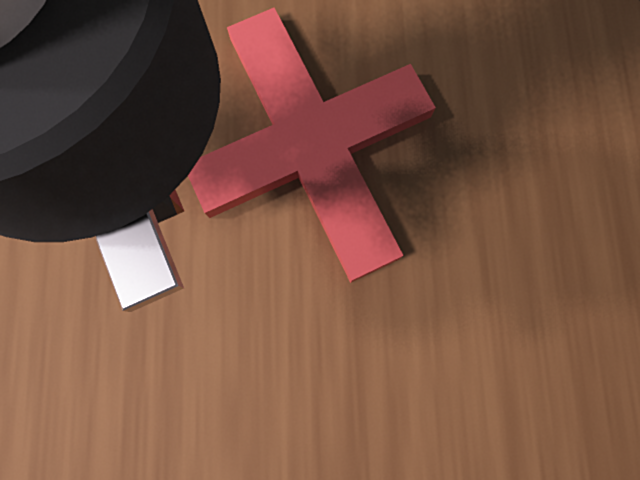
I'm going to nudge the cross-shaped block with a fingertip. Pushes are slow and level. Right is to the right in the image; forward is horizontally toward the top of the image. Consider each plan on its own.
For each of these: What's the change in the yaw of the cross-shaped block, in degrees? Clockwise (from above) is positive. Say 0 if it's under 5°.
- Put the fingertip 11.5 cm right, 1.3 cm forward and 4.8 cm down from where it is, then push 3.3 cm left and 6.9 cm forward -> -41
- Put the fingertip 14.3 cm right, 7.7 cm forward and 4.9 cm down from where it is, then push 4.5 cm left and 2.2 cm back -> 0
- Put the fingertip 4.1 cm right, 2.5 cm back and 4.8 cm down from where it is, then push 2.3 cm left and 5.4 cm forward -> 27
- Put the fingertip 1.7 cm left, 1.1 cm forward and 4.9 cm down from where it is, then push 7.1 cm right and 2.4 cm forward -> 0
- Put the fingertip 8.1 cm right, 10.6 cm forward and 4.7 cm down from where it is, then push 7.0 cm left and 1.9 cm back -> -27
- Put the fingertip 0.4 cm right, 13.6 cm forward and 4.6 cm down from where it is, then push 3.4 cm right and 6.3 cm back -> 0
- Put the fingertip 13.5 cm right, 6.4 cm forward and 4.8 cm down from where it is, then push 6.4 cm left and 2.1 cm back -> 0
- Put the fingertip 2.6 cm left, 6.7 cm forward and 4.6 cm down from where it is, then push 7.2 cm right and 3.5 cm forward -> 24
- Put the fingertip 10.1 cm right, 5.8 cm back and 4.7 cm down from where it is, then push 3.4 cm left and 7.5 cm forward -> 0
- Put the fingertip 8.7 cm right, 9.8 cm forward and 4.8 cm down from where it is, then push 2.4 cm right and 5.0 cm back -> 29
